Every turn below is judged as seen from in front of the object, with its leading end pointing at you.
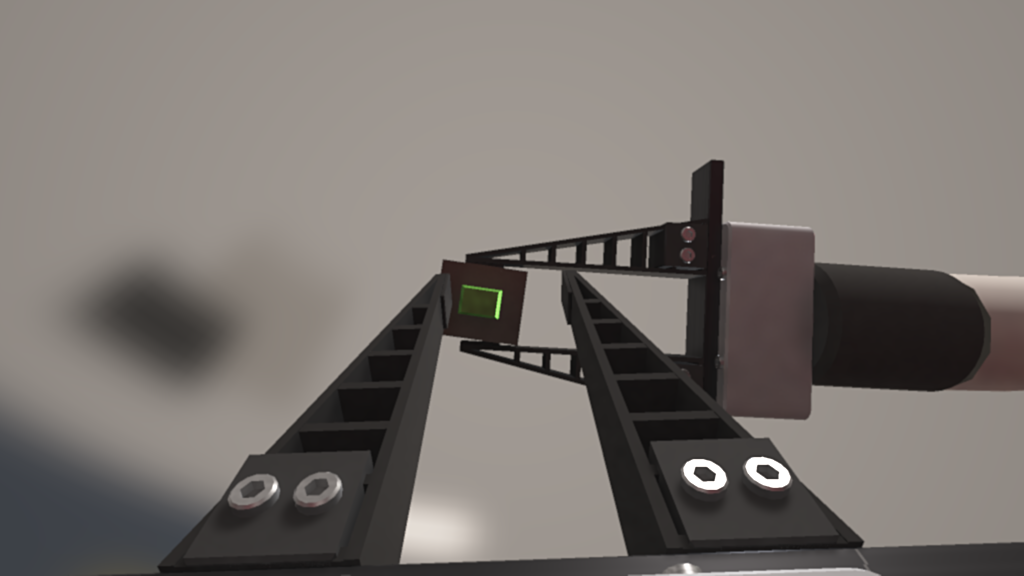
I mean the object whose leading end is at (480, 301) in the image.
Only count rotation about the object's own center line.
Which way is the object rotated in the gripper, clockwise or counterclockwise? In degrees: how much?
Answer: Clockwise, 5 degrees
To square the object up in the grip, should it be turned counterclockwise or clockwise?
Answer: Counterclockwise
